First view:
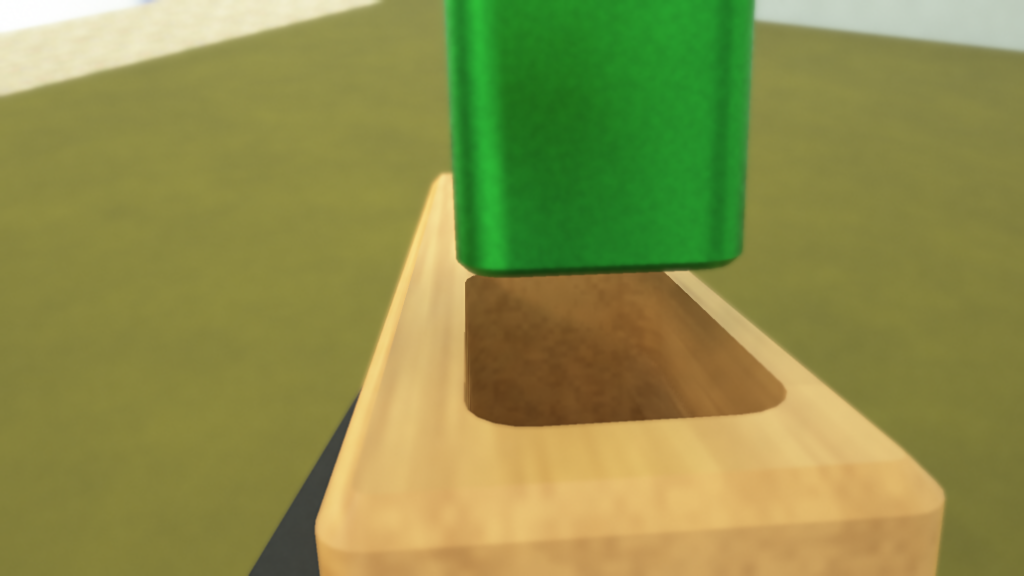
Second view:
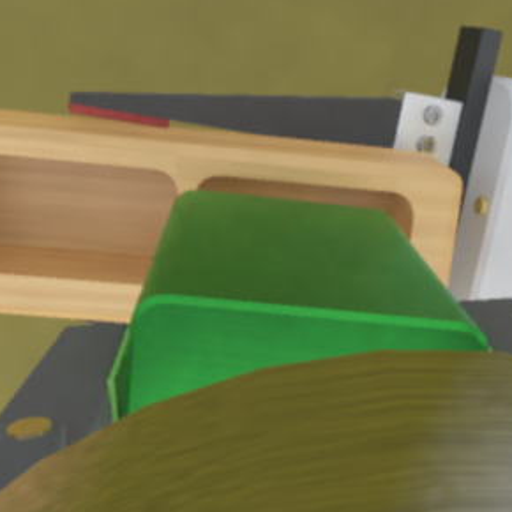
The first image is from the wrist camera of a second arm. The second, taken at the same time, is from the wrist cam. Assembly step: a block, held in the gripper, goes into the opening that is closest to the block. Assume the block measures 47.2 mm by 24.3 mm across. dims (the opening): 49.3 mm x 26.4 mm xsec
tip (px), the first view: (572, 223)
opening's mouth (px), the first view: (588, 321)
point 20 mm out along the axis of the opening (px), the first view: (586, 131)
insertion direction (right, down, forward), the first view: [0.03, 0.97, 0.25]
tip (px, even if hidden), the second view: (280, 254)
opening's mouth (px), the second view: (301, 241)
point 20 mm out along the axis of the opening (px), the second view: (307, 264)
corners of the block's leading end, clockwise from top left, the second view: (178, 191), (392, 213), (377, 314), (168, 294)
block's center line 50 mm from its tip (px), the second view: (293, 327)
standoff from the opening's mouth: 0.0097 m
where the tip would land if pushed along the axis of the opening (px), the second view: (278, 243)
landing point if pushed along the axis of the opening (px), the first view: (573, 308)
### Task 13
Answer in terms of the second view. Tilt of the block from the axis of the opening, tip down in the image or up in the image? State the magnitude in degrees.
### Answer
0°
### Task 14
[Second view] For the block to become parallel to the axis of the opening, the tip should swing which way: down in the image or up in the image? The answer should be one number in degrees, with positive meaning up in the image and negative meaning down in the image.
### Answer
0
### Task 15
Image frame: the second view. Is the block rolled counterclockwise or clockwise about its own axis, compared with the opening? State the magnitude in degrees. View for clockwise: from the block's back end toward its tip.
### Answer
clockwise, 1°
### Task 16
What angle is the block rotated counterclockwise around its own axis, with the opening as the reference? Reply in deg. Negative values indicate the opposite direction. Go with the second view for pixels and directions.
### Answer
-1
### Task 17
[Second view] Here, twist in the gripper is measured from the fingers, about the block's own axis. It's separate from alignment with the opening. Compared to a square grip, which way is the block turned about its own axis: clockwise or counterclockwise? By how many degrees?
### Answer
clockwise, 9°
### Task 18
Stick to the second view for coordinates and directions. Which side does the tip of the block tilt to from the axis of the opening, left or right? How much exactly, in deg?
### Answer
0°
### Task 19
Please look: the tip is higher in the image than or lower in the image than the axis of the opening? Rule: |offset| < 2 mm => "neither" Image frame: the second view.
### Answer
neither
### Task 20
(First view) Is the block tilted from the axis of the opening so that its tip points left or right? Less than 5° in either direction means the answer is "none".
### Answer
none
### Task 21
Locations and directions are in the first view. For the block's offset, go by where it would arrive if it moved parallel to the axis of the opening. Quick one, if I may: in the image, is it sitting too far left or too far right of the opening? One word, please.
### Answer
left
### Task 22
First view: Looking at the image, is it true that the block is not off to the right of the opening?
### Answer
Yes
